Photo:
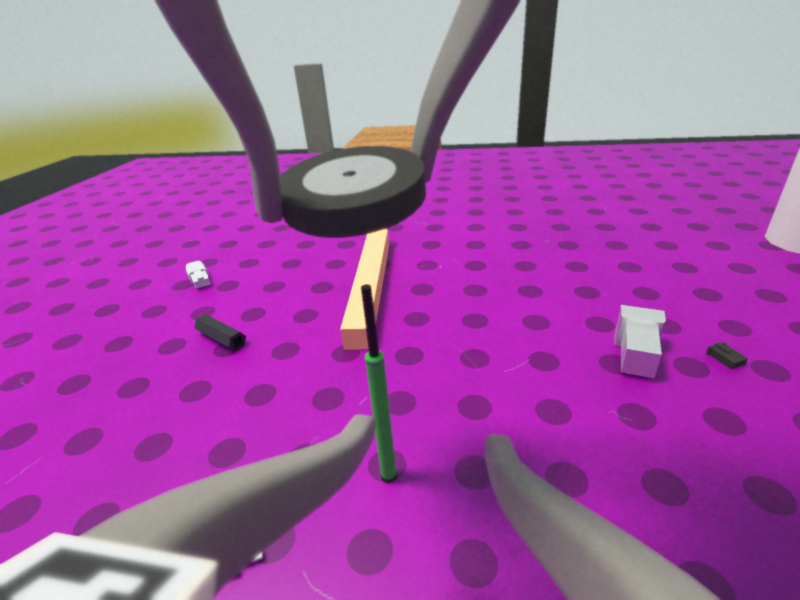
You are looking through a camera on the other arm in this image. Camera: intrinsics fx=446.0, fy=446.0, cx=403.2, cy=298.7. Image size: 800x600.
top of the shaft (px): [365, 286]
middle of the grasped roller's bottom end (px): [354, 201]
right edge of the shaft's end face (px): [371, 286]
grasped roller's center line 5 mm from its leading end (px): [351, 186]
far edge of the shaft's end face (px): [365, 284]
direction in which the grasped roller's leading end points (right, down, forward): [0.11, 0.78, 0.62]
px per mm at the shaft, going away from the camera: 1.4
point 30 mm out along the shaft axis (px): [355, 203]
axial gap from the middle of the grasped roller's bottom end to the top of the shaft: 0.0301 m
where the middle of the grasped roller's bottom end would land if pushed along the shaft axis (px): [365, 285]
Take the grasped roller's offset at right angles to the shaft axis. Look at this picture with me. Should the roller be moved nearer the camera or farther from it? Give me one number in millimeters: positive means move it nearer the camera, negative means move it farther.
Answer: +1.2 mm
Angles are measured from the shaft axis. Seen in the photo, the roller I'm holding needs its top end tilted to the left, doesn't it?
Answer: No
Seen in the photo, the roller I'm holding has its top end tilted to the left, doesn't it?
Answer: Yes
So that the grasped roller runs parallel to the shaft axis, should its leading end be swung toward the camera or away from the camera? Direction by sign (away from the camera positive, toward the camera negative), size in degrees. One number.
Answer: -6.5
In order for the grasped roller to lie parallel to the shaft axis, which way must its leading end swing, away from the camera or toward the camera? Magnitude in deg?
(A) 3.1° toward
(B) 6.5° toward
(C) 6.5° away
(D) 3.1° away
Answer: B
